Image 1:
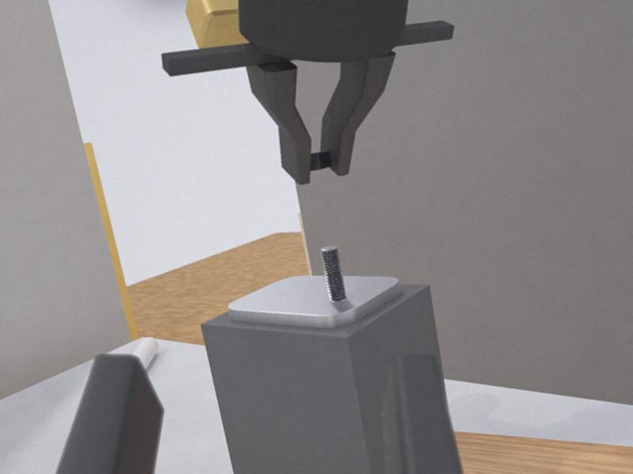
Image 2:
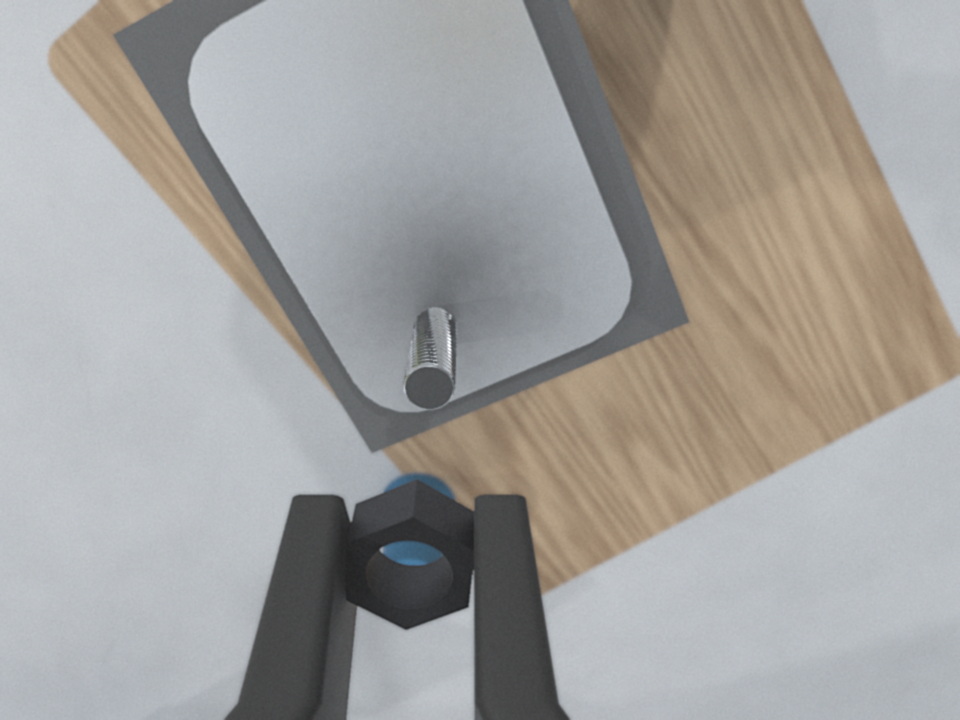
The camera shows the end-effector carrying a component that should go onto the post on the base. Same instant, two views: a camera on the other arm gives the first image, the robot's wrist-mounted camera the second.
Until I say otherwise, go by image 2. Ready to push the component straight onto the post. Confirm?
Yes. It's lined up and straight, so slide it straight on.
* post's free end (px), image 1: (328, 247)
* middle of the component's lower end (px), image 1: (314, 169)
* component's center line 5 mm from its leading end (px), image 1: (312, 157)
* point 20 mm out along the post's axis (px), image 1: (320, 202)
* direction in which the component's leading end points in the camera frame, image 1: [0.17, 0.97, 0.18]
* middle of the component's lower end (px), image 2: (413, 533)
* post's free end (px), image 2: (429, 388)
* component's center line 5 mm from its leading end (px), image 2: (410, 564)
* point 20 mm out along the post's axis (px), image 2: (421, 460)
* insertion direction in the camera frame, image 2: [0.00, -0.42, 0.91]
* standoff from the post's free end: 34.5 mm
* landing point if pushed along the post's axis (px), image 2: (429, 388)
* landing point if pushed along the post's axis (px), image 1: (328, 247)
